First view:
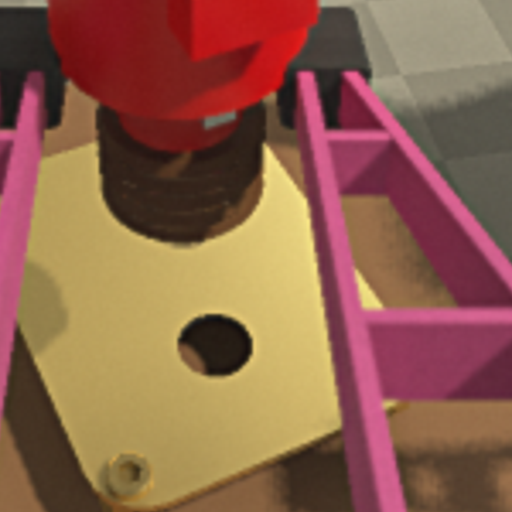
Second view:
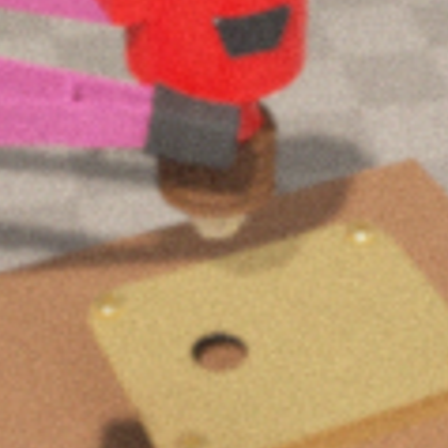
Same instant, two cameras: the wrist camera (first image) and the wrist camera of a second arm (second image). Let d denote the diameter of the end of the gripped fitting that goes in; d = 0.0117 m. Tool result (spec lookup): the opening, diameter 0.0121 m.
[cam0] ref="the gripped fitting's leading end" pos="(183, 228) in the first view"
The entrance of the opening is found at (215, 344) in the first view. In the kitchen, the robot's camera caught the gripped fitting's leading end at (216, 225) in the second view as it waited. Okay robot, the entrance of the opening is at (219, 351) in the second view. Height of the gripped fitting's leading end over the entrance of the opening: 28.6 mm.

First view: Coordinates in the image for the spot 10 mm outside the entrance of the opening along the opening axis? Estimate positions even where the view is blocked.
(216, 306)
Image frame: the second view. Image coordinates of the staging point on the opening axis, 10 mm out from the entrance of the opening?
(218, 315)
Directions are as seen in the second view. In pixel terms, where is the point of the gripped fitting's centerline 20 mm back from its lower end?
(216, 138)
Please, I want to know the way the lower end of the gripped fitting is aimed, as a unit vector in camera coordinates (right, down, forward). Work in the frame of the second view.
[0.00, 0.76, 0.65]
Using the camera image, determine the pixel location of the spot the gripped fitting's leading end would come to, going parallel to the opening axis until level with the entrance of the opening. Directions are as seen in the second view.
(218, 333)
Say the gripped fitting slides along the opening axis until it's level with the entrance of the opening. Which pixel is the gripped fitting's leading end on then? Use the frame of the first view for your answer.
(181, 346)
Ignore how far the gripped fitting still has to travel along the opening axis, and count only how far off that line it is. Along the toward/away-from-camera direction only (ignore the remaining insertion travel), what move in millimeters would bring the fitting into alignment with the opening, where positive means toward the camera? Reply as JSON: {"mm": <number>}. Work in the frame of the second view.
{"mm": 5.4}
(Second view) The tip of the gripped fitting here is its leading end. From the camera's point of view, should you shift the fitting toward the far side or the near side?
The near side
